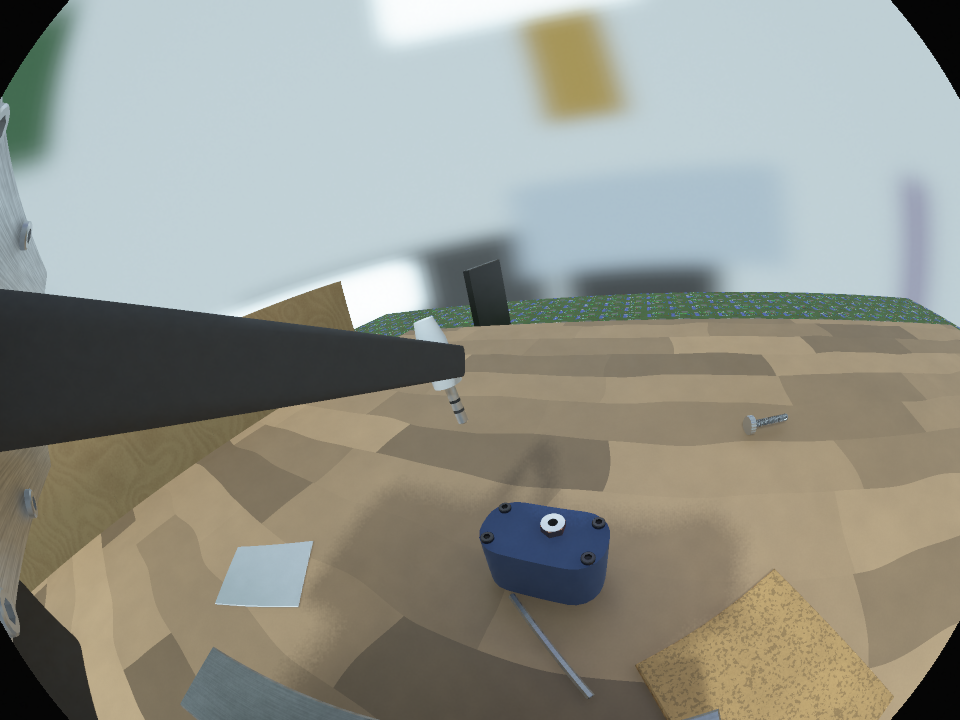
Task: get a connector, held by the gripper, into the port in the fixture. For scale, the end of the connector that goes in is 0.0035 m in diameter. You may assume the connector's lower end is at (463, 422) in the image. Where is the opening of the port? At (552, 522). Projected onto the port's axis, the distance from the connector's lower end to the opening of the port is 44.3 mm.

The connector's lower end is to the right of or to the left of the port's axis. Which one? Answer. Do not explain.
left
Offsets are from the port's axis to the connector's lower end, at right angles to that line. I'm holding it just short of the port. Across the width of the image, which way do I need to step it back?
To the right.
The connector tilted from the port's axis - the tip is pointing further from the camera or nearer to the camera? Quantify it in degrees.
5.1 degrees nearer
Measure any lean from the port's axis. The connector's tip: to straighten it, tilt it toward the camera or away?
Away, by 5.1°.
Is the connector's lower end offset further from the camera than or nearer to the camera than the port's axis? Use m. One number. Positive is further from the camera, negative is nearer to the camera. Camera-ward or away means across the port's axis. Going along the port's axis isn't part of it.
+0.0101
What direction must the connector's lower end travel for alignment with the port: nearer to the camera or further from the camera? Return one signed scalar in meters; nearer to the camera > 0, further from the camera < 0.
+0.0101
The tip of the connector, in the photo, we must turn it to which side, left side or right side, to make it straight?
left
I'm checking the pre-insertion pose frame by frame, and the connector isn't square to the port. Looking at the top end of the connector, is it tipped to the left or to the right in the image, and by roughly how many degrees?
To the left, about 8.2°
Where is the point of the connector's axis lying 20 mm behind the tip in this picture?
(441, 365)
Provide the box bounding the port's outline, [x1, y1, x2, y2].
[547, 518, 557, 526]
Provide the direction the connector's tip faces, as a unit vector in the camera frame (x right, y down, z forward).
[0.33, 0.91, 0.26]
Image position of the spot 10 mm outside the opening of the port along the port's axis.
(551, 504)
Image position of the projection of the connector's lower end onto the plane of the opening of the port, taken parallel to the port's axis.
(488, 515)
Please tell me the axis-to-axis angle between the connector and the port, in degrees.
9.6
